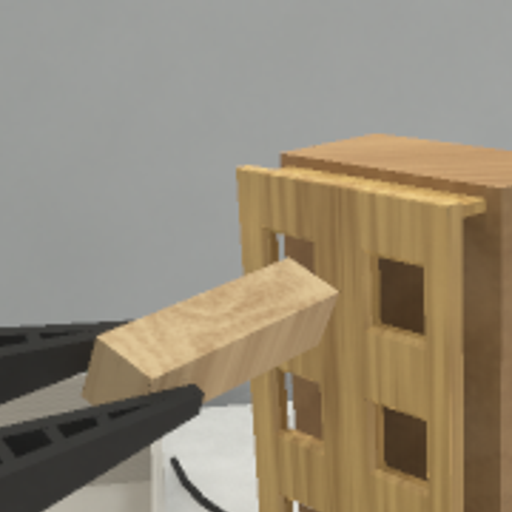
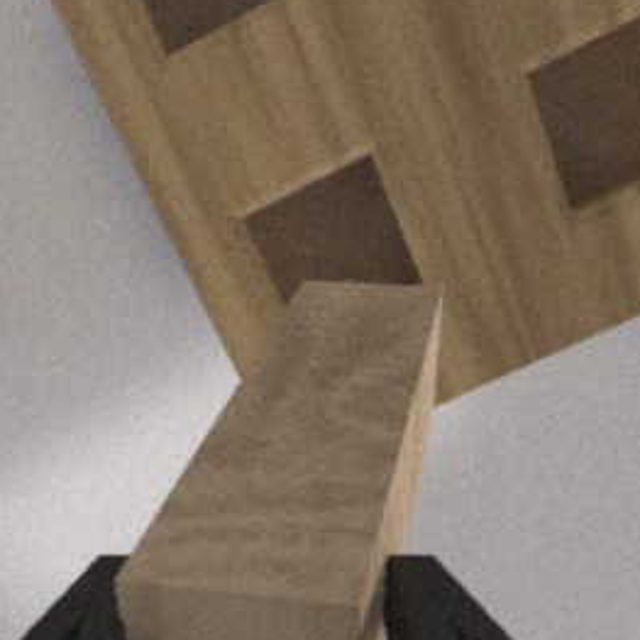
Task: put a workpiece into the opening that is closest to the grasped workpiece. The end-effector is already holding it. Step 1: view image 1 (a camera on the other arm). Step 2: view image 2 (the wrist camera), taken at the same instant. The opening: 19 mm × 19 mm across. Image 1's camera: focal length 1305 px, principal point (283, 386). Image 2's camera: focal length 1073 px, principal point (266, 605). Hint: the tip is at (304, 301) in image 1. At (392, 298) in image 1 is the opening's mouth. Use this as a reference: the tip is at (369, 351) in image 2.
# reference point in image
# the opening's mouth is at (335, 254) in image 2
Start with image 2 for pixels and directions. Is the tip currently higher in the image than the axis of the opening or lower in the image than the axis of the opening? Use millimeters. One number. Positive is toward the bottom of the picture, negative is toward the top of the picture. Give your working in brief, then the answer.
Tip at (369, 351), opening at (335, 254)
Gap along the axis ≈ 29.2 mm
Pushed straight in, it lands at (351, 296)
Its miss has a component of 42.1 px toward the bottom of the picture
Scale that way ≈ 7.49 px/mm
Offset = 42.1 / 7.49 = 5.6 mm
Answer: 5.6
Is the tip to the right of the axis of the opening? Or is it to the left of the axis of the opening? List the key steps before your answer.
Tip at (369, 351), opening at (335, 254)
Gap along the axis ≈ 29.2 mm
Pushed straight in, it lands at (351, 296)
Its miss has a component of 17.9 px to the right
Scale that way ≈ 7.29 px/mm
Offset = 17.9 / 7.29 = 2.5 mm
Answer: Right
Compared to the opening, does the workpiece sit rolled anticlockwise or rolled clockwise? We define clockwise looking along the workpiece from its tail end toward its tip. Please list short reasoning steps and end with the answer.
Across its tip, its midline runs from (303, 346) to (437, 355)
Matched to the opening, that would run from (309, 374) to (432, 326)
So it's rolled about 26° clockwise
Answer: Clockwise
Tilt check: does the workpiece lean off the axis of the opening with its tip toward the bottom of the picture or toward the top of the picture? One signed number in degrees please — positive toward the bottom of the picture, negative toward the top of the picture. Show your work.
Tip at (369, 351)
50 mm back along its center line: (282, 576)
If it were straight, that would be at (427, 528)
The difference has a component of 56.2 px toward the bottom of the picture
At about 12.13 px/mm, that's 56.2 / 12.13 = 4.6 mm
Its tail end leans asin(4.6 / 50) = 5° that way, so its tip points toward the top of the picture
Answer: -5
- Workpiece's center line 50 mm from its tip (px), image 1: (163, 365)
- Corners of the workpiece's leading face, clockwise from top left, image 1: (289, 257), (339, 291), (318, 344), (270, 310)
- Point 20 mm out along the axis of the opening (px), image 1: (333, 316)
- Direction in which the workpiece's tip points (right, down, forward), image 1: [0.59, -0.32, 0.74]
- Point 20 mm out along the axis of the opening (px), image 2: (344, 284)
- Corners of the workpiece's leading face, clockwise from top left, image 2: (304, 279), (443, 287), (432, 418), (302, 409)
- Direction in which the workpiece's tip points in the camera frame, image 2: [0.21, -0.54, 0.82]
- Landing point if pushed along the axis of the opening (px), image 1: (392, 275)
